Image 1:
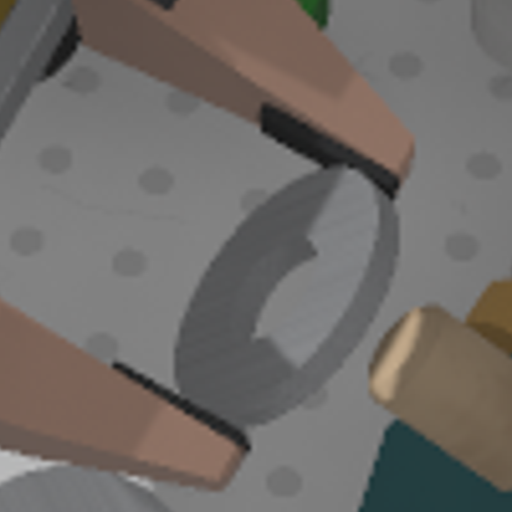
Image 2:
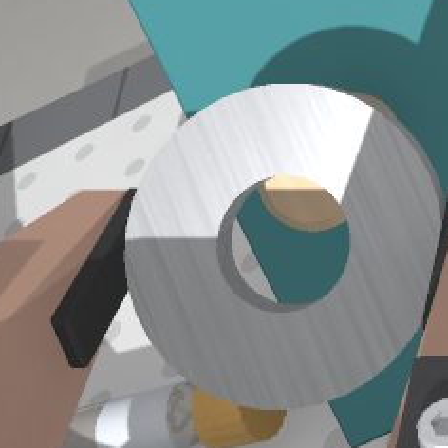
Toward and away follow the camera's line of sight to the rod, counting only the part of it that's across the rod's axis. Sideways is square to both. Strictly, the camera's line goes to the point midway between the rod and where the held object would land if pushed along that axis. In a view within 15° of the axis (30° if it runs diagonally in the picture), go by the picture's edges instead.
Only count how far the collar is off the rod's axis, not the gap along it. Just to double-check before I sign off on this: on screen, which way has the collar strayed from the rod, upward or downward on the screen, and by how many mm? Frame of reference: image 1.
Downward, 3.9 mm

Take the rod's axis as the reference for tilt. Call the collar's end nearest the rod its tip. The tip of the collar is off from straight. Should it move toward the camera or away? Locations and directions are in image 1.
toward

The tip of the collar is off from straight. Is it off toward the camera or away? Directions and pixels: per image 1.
away

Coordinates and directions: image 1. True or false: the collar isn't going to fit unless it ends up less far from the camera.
True

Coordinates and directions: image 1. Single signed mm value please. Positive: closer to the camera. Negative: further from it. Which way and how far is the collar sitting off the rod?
-3.2
